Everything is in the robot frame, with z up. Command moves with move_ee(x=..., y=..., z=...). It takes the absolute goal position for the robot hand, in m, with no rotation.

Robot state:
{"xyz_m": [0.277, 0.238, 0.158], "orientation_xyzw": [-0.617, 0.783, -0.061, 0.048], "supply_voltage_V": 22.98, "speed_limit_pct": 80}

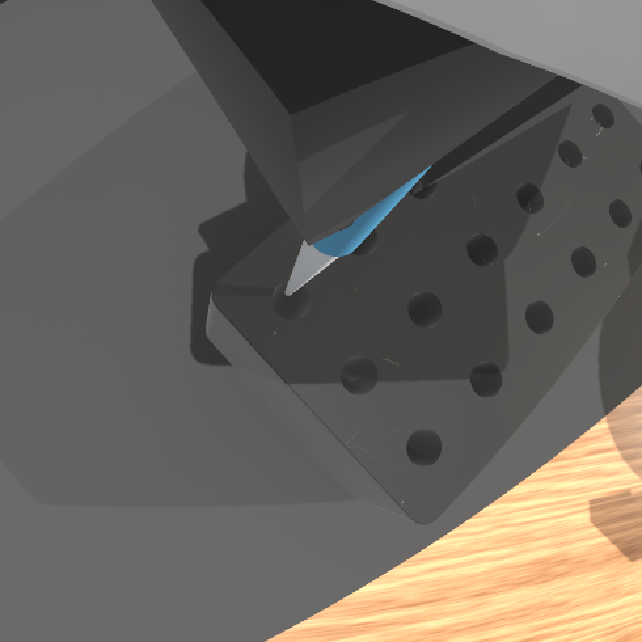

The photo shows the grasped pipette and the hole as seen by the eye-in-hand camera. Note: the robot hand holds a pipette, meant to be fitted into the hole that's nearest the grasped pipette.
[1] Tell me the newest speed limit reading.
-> 80%
